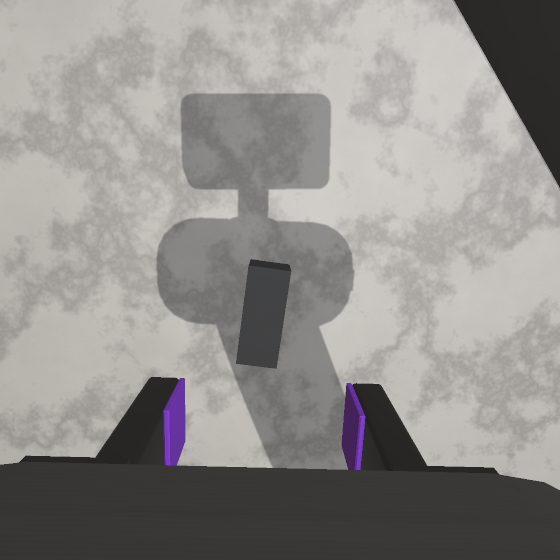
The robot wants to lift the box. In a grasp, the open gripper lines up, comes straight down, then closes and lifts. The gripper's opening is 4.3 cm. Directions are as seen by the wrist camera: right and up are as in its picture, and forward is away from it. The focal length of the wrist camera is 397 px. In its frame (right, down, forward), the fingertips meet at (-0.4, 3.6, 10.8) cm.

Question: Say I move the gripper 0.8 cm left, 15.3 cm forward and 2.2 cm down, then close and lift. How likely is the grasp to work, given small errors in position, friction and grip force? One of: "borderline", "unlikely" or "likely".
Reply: borderline

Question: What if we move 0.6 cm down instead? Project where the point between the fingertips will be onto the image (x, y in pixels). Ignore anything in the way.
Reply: (264, 435)

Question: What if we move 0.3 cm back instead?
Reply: (264, 415)

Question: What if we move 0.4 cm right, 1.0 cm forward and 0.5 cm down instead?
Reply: (281, 419)

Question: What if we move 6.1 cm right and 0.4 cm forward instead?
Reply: (482, 407)
